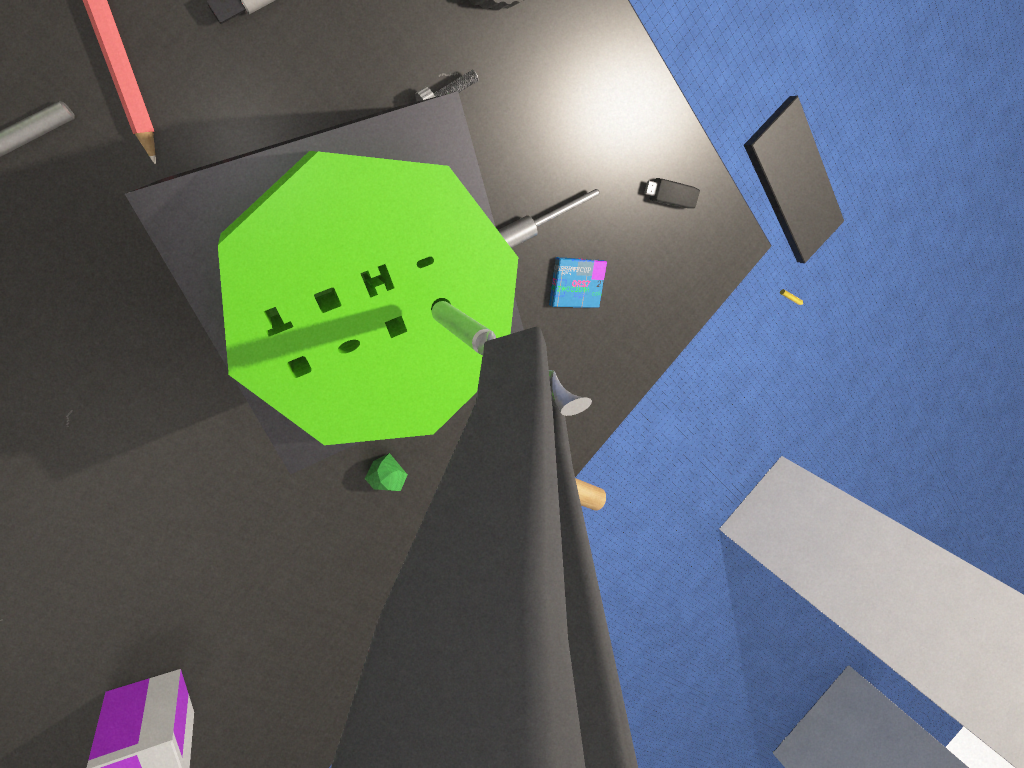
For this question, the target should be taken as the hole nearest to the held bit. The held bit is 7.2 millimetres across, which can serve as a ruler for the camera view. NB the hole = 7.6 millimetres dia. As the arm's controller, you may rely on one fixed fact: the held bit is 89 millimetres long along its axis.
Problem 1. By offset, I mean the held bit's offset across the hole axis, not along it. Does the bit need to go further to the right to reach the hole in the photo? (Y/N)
Y
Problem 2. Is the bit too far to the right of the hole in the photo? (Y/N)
N
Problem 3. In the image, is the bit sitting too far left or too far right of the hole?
Left
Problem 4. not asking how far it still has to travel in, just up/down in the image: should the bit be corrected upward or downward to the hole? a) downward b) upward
a
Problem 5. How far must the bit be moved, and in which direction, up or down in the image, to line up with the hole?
2.4 mm down
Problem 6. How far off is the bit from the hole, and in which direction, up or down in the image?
2.4 mm up
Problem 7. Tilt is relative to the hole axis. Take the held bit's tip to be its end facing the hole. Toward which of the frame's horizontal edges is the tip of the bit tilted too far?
Toward the bottom edge
